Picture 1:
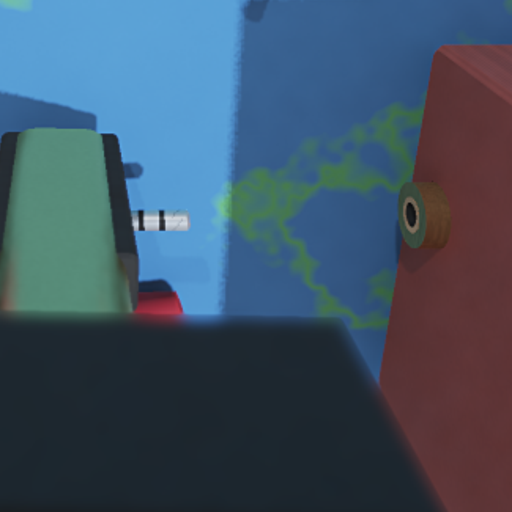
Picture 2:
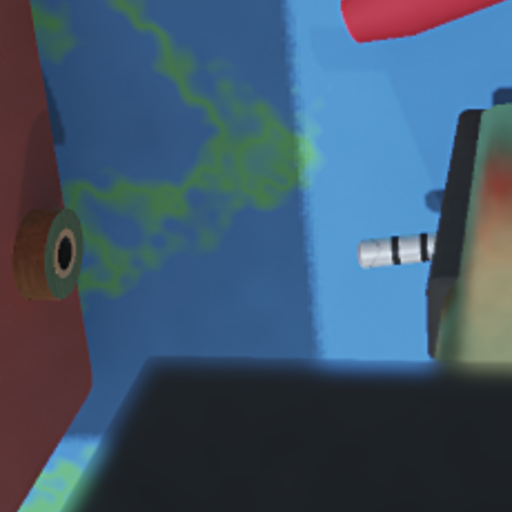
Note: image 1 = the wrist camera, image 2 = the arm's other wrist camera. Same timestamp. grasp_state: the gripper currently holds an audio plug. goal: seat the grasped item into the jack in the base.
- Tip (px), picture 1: [189, 220]
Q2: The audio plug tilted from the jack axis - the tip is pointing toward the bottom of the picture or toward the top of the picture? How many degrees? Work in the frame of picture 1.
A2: 1 degree up
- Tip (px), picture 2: [358, 254]
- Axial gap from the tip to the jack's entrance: 37.5 mm
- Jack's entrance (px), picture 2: [64, 253]
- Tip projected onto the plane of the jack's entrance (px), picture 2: [57, 261]
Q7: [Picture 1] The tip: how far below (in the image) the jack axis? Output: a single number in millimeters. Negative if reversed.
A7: 1.2
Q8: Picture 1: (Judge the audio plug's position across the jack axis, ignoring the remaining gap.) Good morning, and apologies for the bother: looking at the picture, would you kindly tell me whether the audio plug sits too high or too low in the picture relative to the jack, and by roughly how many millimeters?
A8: Too low, by 1.2 mm
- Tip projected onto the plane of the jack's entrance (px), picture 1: [416, 222]
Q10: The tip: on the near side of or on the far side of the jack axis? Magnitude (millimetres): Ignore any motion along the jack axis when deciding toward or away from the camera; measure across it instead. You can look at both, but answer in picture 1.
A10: 1.7 mm to the near side
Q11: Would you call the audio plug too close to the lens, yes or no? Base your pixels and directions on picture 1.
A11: Yes
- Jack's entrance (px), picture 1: [411, 214]
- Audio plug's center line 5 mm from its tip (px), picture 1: [160, 220]
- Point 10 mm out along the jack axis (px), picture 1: [350, 214]
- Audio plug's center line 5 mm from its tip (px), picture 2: [398, 250]
